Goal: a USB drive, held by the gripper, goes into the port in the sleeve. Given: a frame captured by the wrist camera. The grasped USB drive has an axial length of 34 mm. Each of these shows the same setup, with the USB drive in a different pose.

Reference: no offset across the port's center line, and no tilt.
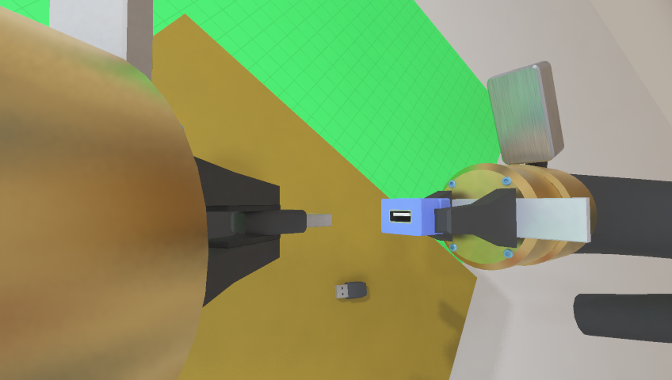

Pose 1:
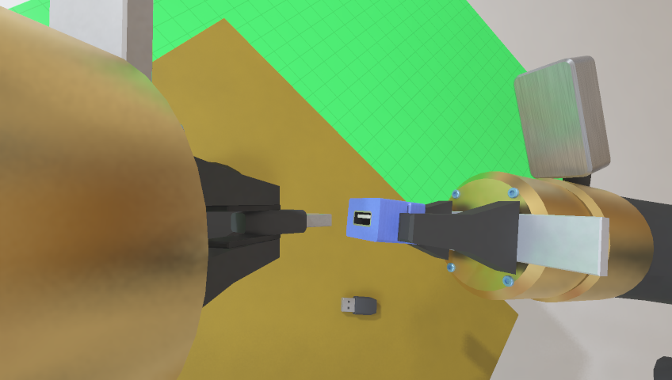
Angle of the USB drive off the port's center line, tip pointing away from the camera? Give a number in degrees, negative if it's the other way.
+11
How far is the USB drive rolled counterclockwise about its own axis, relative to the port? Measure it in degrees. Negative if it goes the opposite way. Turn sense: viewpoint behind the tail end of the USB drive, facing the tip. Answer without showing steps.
+1
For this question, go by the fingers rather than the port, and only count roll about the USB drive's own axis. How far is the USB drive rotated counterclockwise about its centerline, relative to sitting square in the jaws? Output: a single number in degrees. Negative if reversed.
0

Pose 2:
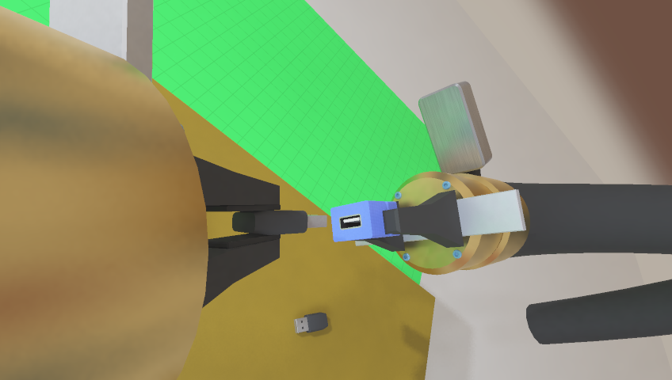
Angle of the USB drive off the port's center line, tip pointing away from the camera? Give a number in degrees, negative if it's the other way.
+4
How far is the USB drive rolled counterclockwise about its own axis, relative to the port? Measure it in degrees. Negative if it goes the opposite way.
-9
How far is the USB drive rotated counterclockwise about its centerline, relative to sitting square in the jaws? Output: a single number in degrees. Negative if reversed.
0

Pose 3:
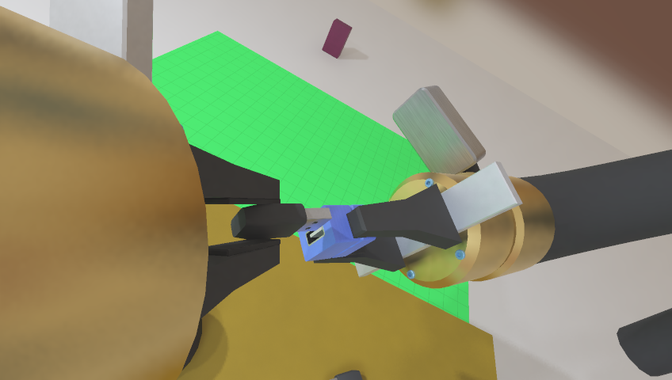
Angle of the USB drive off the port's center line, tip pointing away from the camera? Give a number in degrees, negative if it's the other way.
0
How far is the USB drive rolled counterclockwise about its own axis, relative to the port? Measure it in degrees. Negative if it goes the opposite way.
0
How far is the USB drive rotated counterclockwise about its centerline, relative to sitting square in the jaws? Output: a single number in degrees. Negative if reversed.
+26

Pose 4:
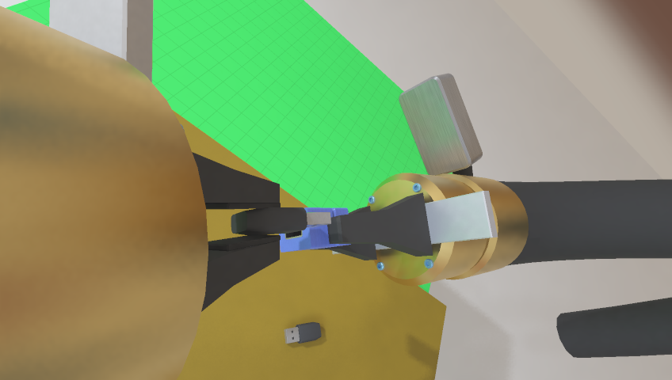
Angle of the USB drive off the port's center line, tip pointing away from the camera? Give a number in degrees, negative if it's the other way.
0
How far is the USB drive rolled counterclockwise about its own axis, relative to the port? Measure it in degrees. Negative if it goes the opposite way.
-1
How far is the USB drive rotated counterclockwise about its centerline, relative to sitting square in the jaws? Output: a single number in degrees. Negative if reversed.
+10

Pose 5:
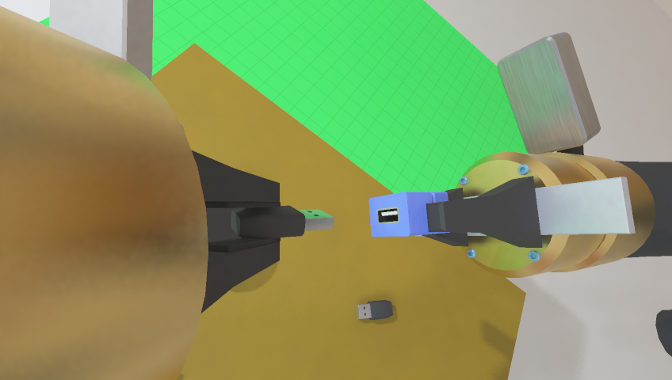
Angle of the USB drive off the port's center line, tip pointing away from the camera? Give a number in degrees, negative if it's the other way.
0
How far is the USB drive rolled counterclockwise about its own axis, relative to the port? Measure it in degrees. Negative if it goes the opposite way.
-19
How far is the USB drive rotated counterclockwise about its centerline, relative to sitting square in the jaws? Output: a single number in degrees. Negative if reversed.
-14

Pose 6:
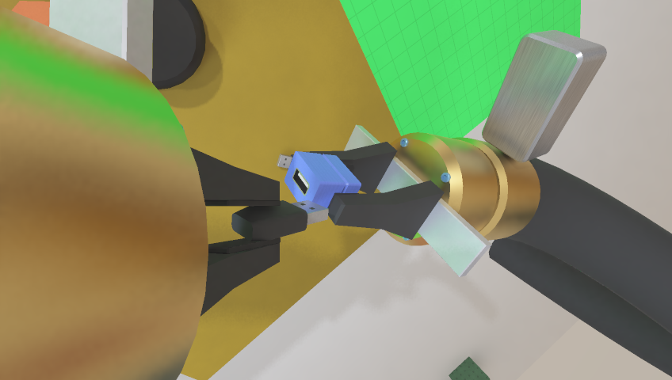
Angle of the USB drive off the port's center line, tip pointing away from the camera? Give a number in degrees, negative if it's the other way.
+8
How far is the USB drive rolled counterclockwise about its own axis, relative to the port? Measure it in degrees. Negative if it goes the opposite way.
+21
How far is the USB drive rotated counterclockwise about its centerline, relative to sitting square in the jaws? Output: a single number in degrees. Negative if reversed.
-17

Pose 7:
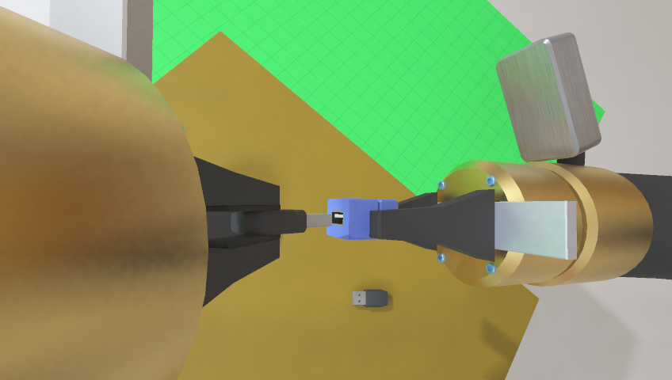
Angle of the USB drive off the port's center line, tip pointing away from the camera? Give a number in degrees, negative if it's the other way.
+16
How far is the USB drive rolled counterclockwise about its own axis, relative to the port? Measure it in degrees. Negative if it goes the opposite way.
0
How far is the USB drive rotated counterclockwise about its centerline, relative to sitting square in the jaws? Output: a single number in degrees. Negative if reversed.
0
